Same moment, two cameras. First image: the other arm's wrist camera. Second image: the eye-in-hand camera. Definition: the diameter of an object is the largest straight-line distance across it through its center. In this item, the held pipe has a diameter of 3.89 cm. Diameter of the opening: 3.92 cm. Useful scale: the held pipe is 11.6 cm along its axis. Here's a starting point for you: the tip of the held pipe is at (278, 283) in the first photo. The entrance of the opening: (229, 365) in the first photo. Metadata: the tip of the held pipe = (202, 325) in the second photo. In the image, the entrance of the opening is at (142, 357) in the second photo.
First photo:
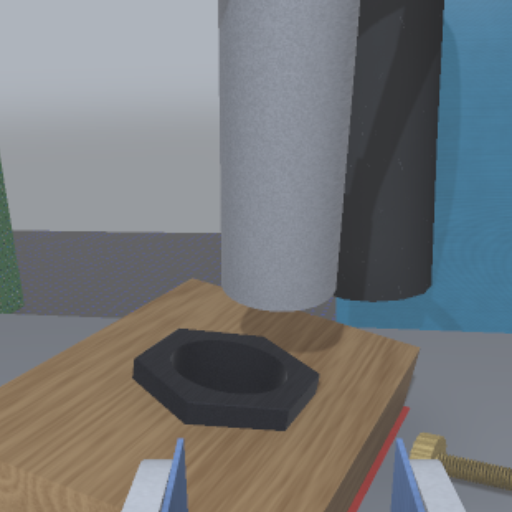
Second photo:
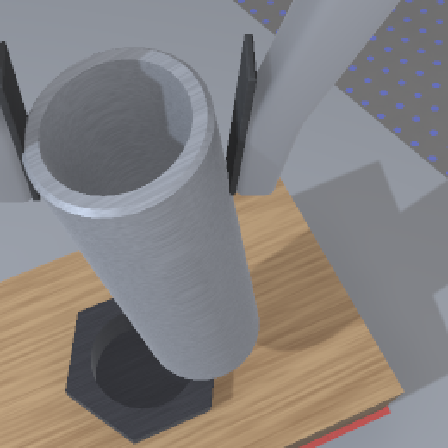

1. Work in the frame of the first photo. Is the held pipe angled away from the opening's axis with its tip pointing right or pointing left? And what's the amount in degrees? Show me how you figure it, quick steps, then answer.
Tip at (278, 283)
50 mm back along its center line: (284, 134)
If it were straight, that would be at (307, 131)
The difference has a component of 22.5 px left
At about 3.28 px/mm, that's 22.5 / 3.28 = 6.9 mm
Its tail end leans asin(6.9 / 50) = 8° that way, so its tip points right
Answer: 8° right

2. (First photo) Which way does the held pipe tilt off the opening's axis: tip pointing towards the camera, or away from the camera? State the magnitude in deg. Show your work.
If it were straight, the held pipe would be seen about 71° from end-on
It's seen about 63° from end-on
Its tail end leans 71 - 63 = 8° towards the camera, so its tip points away from the camera
Answer: 8° away

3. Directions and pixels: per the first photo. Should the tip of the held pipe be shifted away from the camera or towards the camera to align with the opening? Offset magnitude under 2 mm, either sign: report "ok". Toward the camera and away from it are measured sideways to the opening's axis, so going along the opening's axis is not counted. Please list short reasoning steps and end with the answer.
The first photo: tip at (278, 283), opening at (229, 365)
The second photo: tip at (202, 325), opening at (142, 357)
Let g be the gap along the axis, d the offset away from the first photo's camera, and s the offset to the right in the first photo
s ≈ 11.4 mm
In the first photo it looks 30.2 mm out along the axis: 0.9 g + 0.43 d - 0.01 s = 30.2
In the second photo it looks 21.4 mm across the axis (right is positive): 0.8 d + 0.6 s = 21.4
Solving: g = 25.0 mm, d = 18.2 mm
Answer: towards
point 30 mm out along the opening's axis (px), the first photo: (243, 280)
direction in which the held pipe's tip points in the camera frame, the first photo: [-0.03, 0.81, 0.59]
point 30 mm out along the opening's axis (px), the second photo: (140, 331)
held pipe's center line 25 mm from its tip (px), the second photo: (190, 298)
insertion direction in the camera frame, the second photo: [0.01, 0.33, 0.94]
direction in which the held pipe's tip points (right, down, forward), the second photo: [0.21, 0.33, 0.92]
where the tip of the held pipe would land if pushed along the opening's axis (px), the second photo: (199, 347)
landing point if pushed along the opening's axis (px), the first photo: (266, 349)
